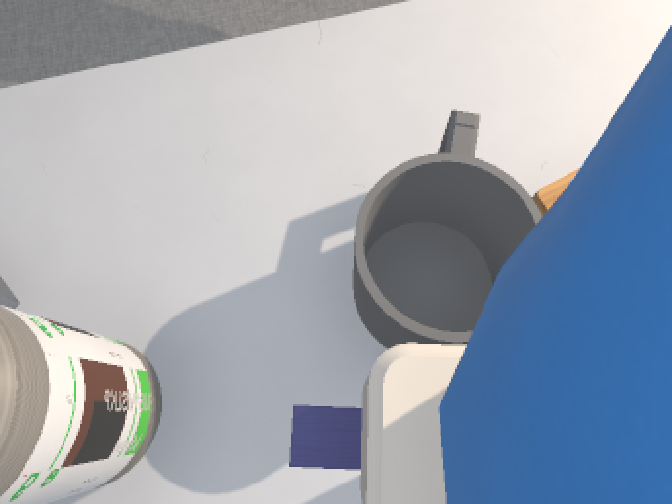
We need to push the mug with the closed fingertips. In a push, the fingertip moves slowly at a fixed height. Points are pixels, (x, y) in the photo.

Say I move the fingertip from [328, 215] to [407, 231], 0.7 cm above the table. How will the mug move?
It slides, and turns clockwise by about 30° (seen from above).
